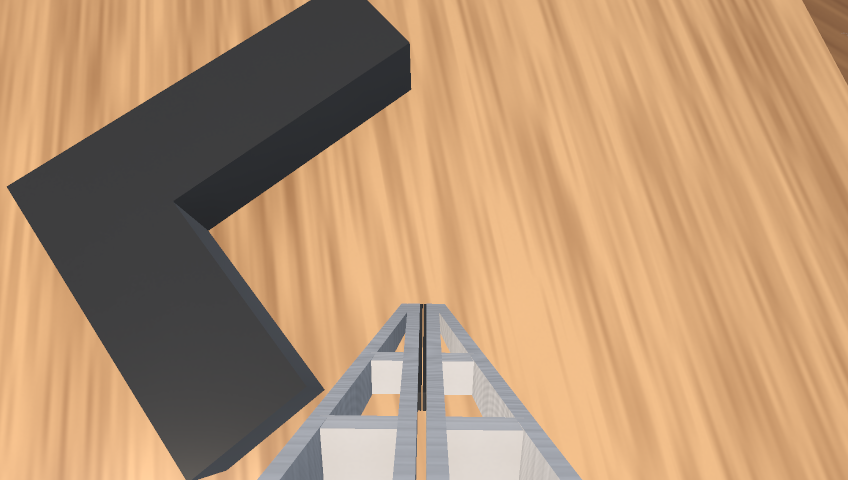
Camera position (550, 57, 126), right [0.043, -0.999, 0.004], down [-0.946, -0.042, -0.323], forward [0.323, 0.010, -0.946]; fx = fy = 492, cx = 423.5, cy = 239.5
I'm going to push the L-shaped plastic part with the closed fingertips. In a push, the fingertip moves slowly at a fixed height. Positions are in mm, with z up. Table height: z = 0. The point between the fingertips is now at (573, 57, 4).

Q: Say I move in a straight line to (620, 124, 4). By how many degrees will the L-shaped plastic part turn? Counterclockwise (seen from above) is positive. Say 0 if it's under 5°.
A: 17

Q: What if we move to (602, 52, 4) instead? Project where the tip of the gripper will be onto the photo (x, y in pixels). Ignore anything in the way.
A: (448, 204)

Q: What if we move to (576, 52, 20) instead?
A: (450, 284)

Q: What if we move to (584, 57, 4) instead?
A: (425, 267)

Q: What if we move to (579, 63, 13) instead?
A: (400, 277)

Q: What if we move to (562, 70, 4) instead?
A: (370, 354)
